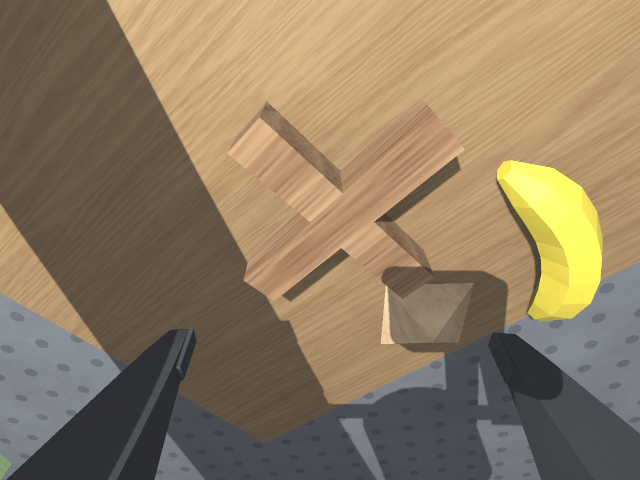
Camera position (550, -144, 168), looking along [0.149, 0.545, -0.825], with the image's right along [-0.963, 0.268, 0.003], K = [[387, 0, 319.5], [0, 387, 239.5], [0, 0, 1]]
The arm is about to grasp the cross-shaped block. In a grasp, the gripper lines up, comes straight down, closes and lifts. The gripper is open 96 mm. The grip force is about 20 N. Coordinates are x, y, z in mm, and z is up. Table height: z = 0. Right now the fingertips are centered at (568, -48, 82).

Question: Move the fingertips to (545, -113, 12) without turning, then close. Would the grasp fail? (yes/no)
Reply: yes
